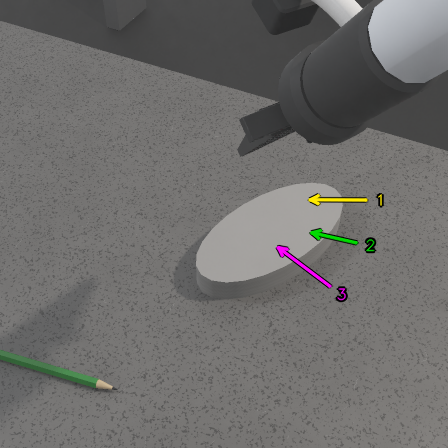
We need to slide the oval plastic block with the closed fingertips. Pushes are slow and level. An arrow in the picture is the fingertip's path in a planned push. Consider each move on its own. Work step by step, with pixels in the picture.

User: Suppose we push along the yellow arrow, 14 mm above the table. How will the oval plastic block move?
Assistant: Center of mass: (271, 237)
Path: (366, 200) to (310, 199)
Looking along the push, its line passes 54 mm right of the center of mass.
Pushing on the right turns it counterclockwise.
Answer: It slides, and turns counterclockwise by about 10° (seen from above).

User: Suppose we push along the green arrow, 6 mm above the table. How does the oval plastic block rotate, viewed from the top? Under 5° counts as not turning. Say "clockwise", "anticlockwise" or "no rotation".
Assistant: Center of mass: (271, 237)
Path: (356, 242) to (312, 232)
Looking along the push, its line passes 25 mm right of the center of mass.
Pushing on the right turns it counterclockwise.
Answer: anticlockwise
